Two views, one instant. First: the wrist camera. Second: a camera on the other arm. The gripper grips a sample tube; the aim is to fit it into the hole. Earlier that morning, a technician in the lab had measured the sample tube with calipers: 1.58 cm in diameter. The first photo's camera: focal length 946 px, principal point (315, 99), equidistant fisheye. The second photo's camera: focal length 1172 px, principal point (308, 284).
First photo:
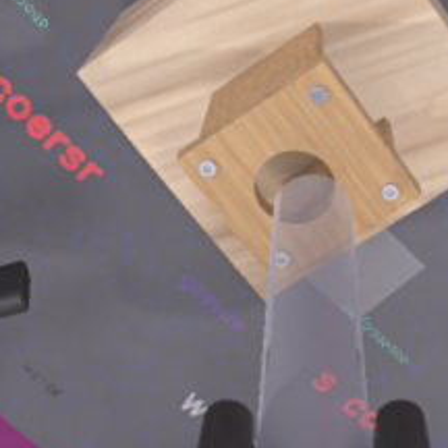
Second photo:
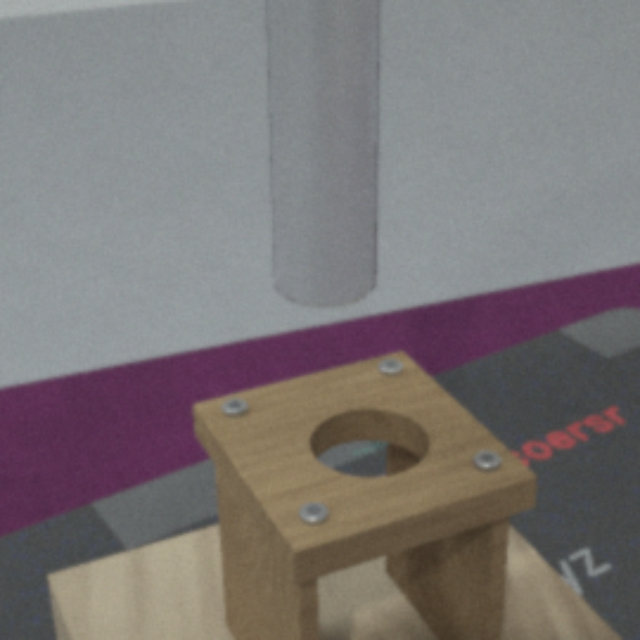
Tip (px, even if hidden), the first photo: (312, 206)
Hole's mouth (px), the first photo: (294, 187)
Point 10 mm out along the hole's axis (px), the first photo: (293, 207)
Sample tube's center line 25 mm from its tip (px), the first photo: (312, 268)
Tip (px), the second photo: (324, 286)
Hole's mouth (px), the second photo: (369, 441)
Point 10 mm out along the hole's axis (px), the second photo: (369, 387)
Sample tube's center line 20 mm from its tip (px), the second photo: (324, 163)
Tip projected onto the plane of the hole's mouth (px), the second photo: (327, 423)
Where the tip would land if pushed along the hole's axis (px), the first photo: (312, 158)
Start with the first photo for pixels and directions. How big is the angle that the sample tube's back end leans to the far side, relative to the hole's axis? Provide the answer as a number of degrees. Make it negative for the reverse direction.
0.5
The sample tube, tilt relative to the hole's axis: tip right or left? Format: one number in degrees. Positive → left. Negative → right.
0.3
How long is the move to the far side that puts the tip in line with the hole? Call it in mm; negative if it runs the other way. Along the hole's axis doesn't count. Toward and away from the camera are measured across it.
8
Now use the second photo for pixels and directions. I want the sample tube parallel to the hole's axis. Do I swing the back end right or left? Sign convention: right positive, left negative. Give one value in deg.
-0.5
